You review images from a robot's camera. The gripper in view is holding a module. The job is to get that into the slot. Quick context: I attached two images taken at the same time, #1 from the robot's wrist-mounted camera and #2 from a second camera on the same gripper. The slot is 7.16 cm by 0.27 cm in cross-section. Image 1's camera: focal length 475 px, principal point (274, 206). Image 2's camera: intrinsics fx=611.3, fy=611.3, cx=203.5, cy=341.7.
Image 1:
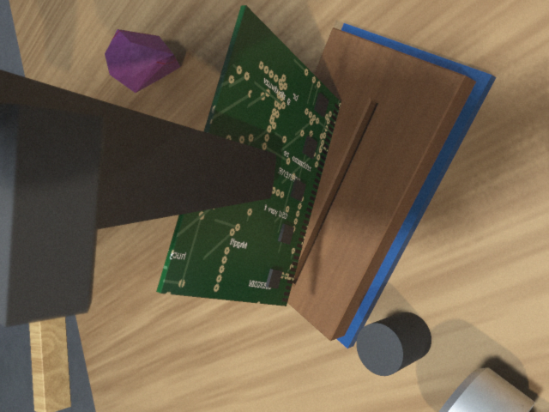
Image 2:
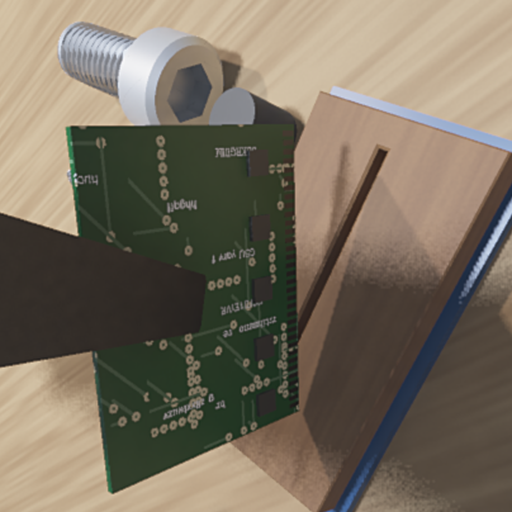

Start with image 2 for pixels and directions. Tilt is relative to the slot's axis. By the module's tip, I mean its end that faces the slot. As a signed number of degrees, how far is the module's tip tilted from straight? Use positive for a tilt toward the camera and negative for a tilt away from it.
+6.9°

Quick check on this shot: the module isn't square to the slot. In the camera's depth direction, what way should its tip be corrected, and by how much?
Away from the camera, 6.9°

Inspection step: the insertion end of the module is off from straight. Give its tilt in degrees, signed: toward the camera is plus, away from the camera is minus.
6.9°

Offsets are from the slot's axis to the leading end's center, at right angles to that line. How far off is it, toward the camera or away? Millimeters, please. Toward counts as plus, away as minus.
-1 mm

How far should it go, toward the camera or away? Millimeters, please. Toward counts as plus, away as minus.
+1 mm

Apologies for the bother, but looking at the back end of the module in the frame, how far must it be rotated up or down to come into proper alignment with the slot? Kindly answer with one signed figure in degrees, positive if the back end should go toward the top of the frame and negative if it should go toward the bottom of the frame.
+14.5°

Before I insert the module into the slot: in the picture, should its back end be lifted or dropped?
Lifted

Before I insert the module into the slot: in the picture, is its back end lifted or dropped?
Dropped

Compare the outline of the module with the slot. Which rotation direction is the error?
Counterclockwise

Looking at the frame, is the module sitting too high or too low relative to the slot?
Too high

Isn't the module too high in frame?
Yes

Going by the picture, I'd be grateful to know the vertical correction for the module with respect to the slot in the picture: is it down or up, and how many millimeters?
Down, 1 mm
